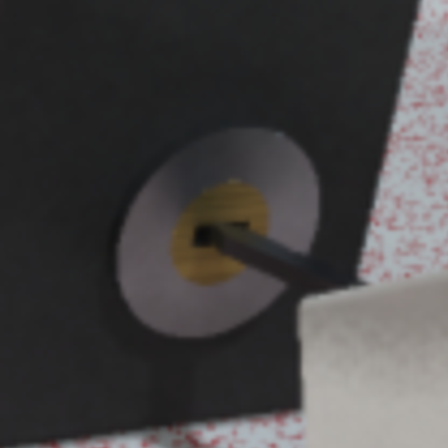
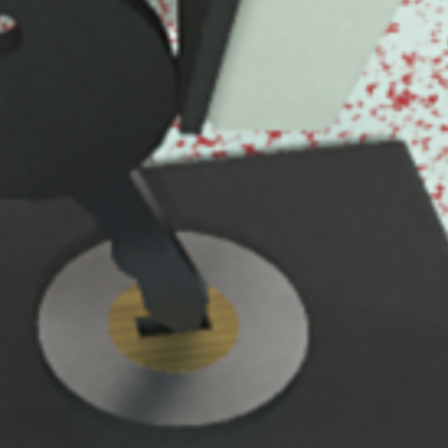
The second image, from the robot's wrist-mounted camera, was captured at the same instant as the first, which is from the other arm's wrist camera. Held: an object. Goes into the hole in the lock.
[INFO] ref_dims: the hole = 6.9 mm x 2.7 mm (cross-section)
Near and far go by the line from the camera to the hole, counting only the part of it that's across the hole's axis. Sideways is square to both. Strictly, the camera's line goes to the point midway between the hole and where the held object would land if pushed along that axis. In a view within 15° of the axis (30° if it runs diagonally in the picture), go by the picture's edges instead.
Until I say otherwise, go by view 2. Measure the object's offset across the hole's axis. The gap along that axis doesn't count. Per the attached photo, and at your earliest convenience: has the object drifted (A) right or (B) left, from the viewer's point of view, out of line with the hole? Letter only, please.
A
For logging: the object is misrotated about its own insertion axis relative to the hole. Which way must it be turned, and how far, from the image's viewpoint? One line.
counterclockwise 9 degrees
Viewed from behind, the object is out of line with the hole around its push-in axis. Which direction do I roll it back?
Counterclockwise
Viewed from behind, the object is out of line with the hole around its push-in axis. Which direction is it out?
Clockwise
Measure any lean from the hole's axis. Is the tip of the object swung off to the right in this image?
Yes.
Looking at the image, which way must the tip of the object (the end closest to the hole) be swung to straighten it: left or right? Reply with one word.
left
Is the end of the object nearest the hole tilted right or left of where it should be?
right
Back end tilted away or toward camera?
toward
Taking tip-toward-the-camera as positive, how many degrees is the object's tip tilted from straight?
-6 degrees
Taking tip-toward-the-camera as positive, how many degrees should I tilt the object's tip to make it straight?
6 degrees
